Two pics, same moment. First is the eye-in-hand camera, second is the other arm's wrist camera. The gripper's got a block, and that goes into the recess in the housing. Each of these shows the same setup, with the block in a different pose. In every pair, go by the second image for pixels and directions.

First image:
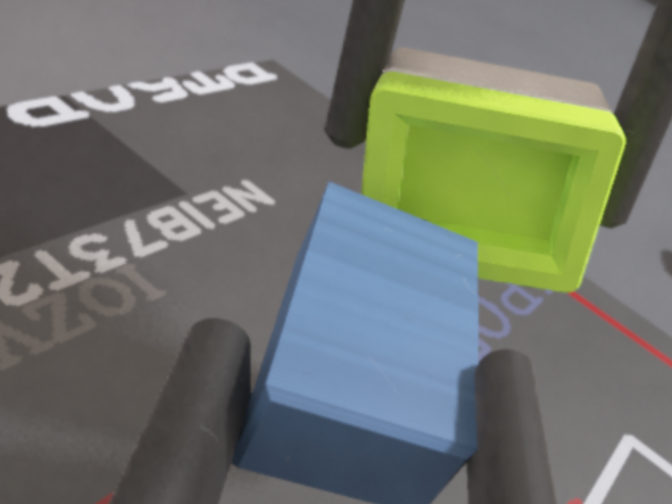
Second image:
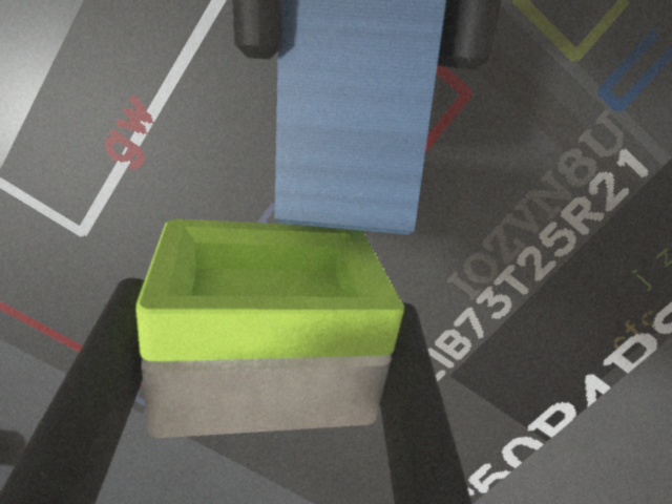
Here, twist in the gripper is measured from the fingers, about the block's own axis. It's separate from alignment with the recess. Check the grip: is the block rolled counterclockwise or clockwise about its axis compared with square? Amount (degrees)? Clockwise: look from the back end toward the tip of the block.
Clockwise, 16.4°

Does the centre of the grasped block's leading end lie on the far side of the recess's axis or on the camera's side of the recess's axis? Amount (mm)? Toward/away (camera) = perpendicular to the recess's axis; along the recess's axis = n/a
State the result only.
Far side, 10.0 mm

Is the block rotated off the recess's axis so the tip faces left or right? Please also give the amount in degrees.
Right, 3.9°
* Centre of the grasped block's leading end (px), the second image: (346, 218)
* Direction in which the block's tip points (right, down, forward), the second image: [-0.07, 0.94, 0.34]

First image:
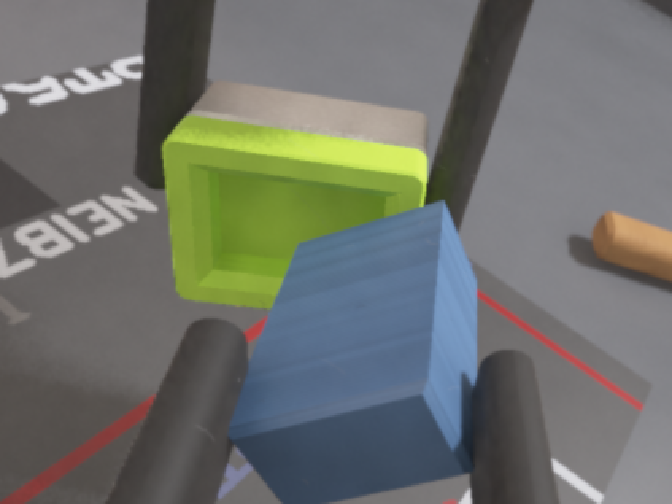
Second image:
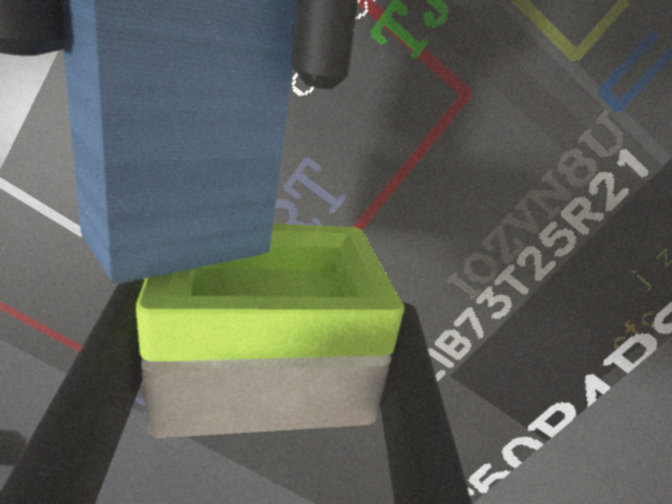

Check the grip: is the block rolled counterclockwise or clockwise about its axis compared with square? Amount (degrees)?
Counterclockwise, 29.0°

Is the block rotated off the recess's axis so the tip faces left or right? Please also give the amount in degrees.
Left, 2.6°
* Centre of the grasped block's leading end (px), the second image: (178, 247)
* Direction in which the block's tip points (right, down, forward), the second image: [-0.18, 0.87, 0.45]

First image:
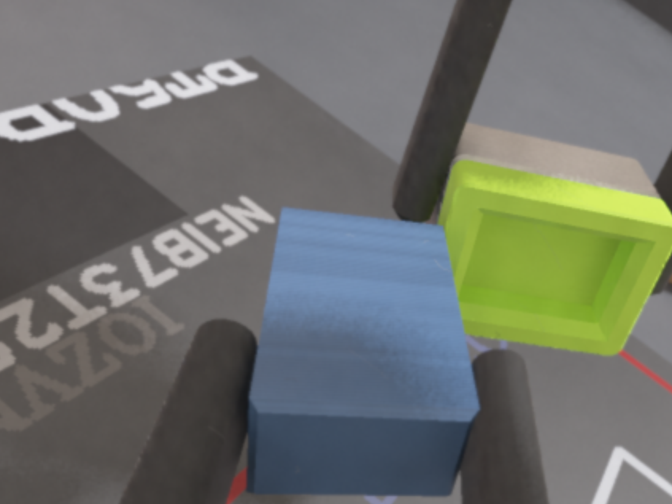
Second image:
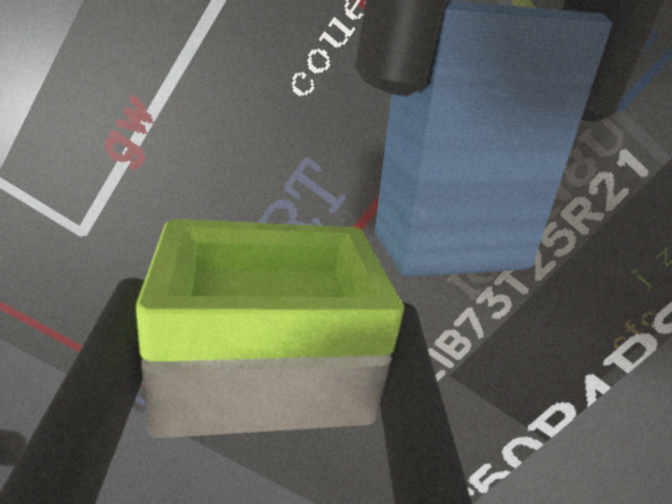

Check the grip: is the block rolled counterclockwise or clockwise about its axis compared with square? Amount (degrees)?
Clockwise, 2.2°

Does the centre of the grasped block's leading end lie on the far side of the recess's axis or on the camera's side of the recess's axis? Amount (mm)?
Far side, 9.6 mm

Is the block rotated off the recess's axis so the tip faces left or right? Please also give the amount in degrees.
Right, 3.9°
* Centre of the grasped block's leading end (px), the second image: (448, 254)
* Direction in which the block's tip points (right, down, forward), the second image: [-0.07, 0.88, 0.48]

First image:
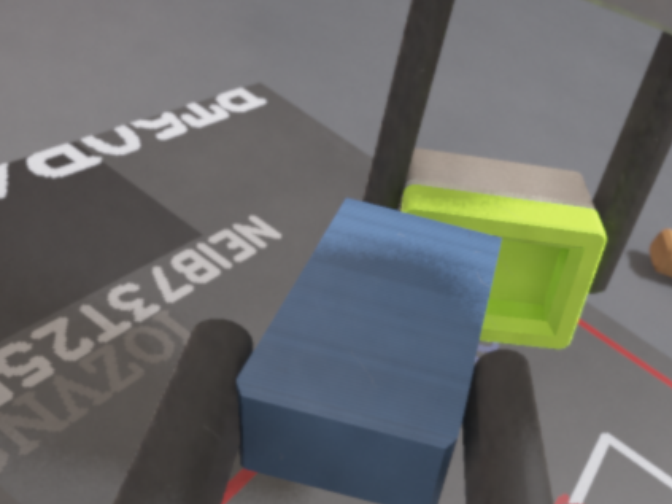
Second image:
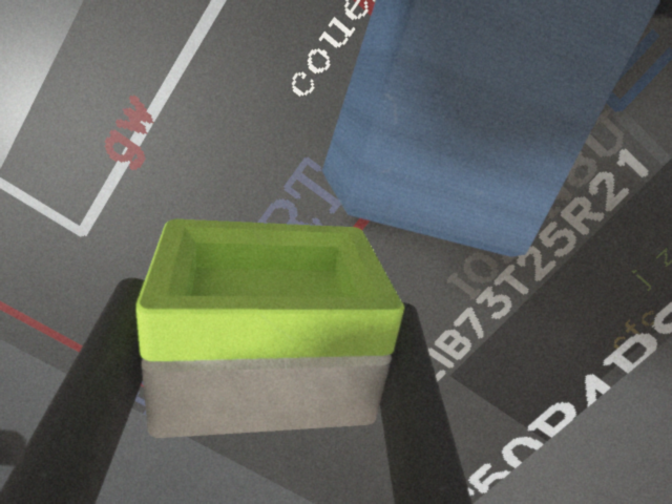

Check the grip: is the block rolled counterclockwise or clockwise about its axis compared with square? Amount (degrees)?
Clockwise, 0.7°

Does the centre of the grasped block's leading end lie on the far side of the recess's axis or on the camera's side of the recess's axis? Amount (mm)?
Camera's side, 9.7 mm

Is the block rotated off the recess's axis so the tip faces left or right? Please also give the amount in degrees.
Left, 10.0°
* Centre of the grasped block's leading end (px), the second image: (415, 217)
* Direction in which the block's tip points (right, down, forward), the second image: [-0.31, 0.88, 0.35]

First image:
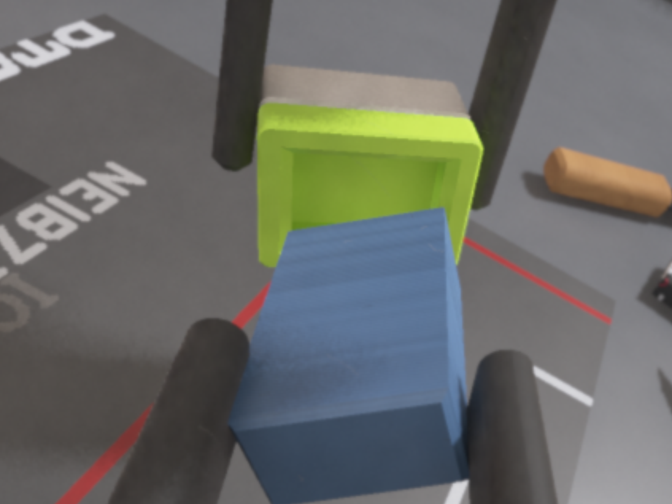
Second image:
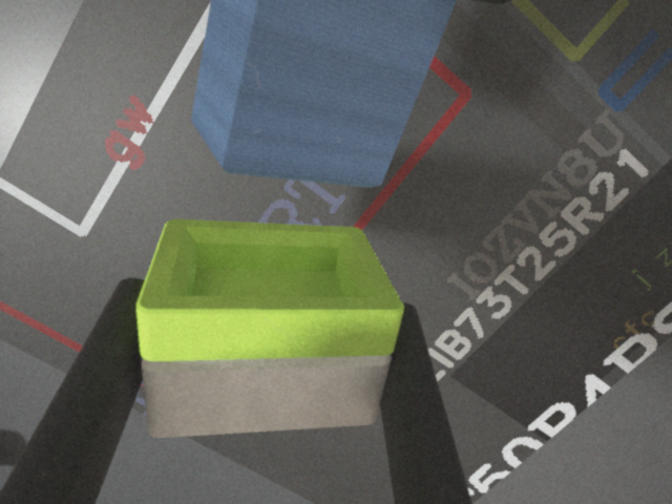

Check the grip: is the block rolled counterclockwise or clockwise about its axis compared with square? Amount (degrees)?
Counterclockwise, 18.9°

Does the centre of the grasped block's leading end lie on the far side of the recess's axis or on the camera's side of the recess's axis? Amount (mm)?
Camera's side, 2.4 mm

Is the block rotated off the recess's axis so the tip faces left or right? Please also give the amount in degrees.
Left, 10.4°
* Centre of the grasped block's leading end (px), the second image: (286, 160)
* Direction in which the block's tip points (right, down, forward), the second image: [-0.32, 0.82, 0.47]
